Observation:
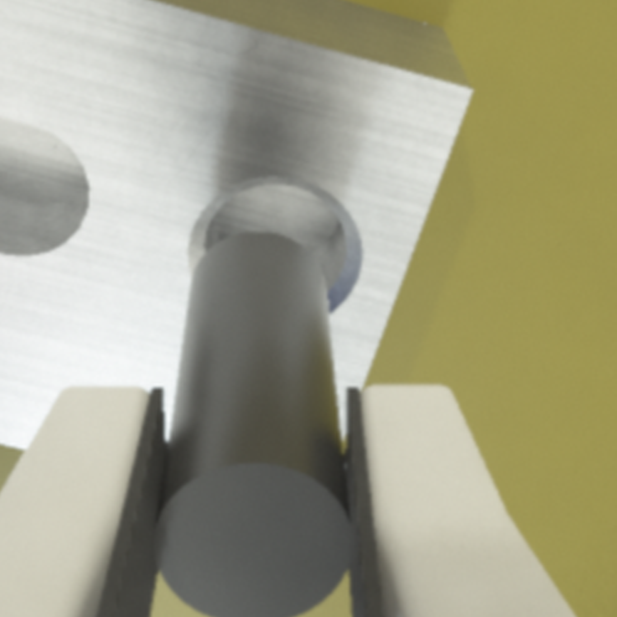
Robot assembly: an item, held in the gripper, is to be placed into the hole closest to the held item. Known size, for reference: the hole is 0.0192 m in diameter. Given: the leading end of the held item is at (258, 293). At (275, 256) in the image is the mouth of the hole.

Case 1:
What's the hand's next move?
Swing the item's tail end 2° away from the viewer, pivoting on its leading end. Shift the item 2.1 mm to the right and 0.9 mm toward the viewer. Then guide it straight in.
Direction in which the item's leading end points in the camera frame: [-0.02, -0.35, 0.94]
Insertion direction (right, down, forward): [-0.01, -0.39, 0.92]
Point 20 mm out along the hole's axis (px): (274, 337)
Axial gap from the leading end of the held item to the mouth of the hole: 8.4 mm
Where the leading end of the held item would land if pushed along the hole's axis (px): (259, 262)
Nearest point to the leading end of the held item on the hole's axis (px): (274, 287)
